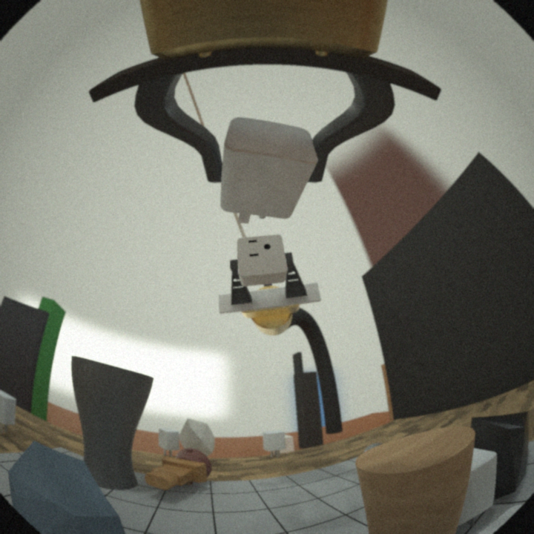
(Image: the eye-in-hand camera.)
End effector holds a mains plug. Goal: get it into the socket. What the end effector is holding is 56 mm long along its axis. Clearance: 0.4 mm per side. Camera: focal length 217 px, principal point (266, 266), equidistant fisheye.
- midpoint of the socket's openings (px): (259, 247)
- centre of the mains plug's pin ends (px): (252, 215)
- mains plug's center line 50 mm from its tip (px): (269, 147)
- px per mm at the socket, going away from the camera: 1.1
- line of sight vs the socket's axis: 31 degrees
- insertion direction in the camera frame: [0.00, 0.44, 0.90]
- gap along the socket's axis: 43.6 mm
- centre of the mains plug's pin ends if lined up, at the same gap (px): (257, 210)
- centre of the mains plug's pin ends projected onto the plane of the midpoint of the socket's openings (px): (255, 251)
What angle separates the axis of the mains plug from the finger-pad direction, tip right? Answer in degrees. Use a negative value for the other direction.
-12
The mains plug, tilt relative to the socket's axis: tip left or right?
left
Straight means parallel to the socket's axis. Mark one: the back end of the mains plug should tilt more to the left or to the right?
left
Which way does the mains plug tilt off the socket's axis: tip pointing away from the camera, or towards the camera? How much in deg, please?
away, 2 degrees
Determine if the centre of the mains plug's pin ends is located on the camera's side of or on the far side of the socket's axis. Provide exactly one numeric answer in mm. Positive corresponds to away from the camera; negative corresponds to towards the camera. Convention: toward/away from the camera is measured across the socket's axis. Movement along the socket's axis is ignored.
-3.2
